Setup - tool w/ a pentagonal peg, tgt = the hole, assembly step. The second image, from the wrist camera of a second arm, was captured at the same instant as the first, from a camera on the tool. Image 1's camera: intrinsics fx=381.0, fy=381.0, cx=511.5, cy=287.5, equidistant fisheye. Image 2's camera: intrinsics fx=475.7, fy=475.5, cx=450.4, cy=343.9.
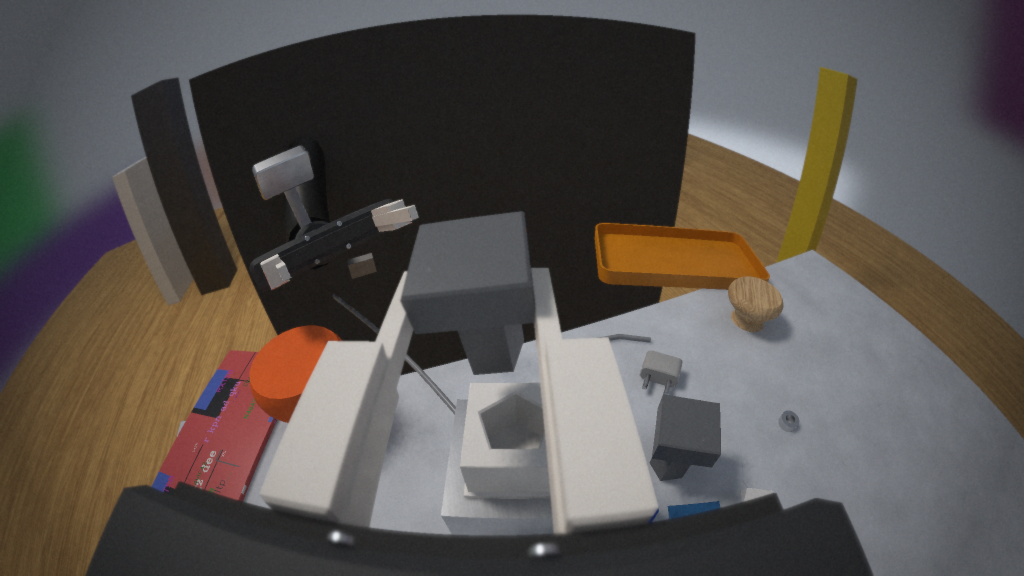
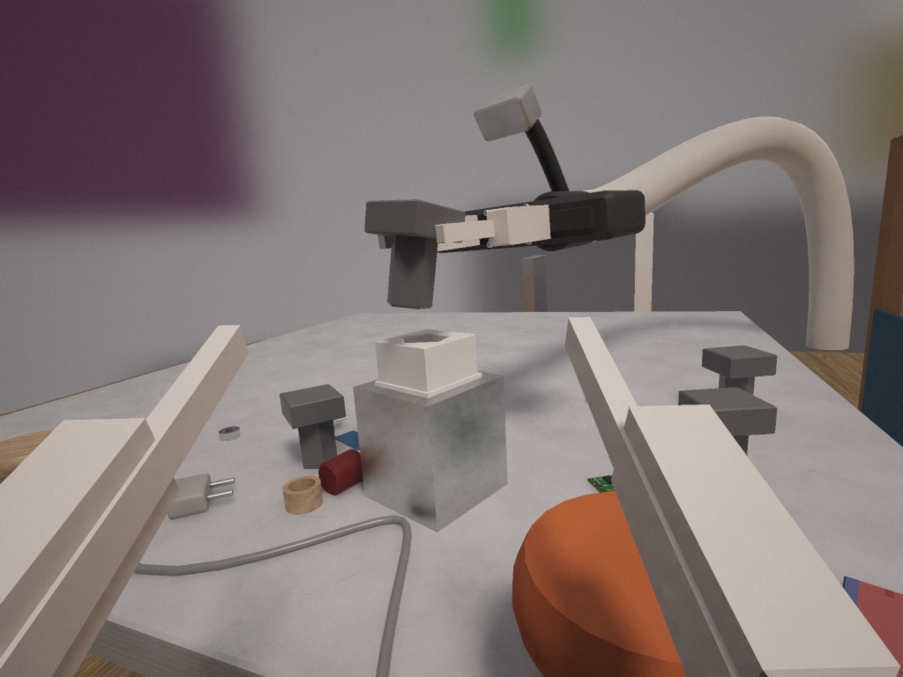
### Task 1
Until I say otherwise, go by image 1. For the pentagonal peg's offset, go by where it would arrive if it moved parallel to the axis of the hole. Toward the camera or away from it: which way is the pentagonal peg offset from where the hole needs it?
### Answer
Away

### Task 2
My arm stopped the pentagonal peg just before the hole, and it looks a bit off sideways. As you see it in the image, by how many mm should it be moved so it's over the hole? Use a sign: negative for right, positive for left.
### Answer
-7 mm

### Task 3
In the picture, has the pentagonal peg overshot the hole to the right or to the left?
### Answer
It has overshot to the left.

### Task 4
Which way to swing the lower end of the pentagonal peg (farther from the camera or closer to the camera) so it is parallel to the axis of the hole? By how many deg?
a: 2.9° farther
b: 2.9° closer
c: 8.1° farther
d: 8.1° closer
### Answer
d

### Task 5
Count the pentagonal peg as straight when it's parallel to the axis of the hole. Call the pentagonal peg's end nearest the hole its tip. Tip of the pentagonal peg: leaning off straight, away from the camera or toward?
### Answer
Away

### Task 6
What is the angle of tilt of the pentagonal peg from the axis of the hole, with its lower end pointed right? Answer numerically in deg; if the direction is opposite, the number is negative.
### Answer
5.3

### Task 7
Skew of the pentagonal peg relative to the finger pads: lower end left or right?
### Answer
Right
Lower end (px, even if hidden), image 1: [493, 352]
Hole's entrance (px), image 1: [515, 421]
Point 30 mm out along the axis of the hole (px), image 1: [512, 378]
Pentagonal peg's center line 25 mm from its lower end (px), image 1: [483, 315]
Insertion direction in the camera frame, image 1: [0.04, 0.81, 0.58]
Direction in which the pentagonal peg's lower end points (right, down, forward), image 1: [0.12, 0.71, 0.69]
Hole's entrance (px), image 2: [425, 337]
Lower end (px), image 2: [408, 306]
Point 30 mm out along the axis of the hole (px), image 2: [422, 291]
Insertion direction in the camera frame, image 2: [0.06, 0.98, 0.21]
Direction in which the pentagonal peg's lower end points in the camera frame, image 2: [-0.10, 0.98, 0.15]
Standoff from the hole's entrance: 23 mm
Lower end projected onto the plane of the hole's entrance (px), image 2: [411, 345]
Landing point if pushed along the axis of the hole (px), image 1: [497, 386]

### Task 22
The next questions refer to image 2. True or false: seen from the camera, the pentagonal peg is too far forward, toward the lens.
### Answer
True

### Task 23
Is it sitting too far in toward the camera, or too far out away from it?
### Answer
Too far in toward the camera
